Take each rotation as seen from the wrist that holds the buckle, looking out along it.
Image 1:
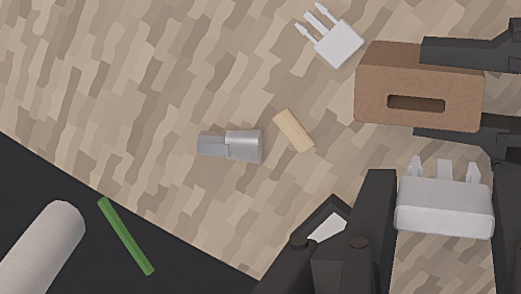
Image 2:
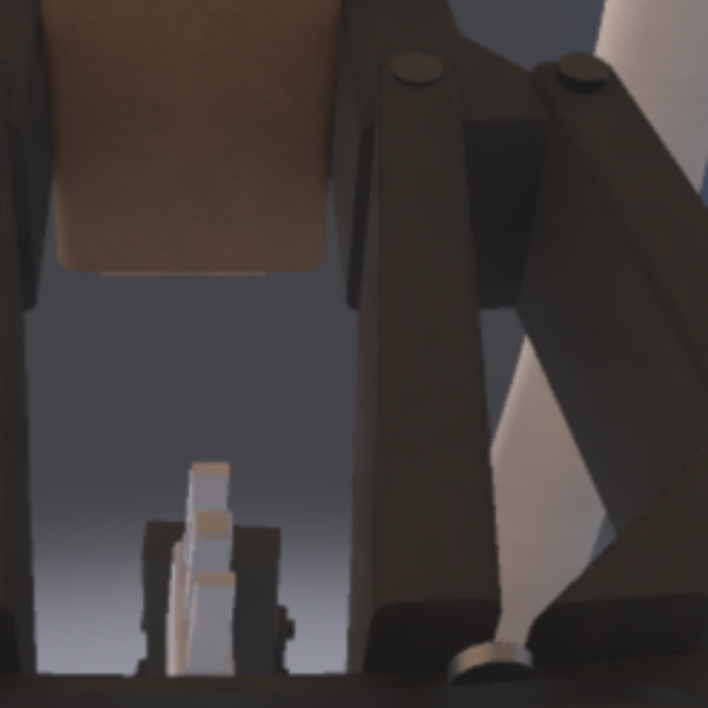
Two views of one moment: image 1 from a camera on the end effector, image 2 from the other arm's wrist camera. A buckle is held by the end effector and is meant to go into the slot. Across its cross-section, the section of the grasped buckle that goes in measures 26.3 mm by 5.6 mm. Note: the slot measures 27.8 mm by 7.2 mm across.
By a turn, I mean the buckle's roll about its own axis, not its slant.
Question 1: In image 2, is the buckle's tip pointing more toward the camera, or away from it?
Toward

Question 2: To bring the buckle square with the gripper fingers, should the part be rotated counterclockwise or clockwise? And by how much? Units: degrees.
Counterclockwise, 6°

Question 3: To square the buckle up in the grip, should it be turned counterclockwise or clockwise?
Counterclockwise
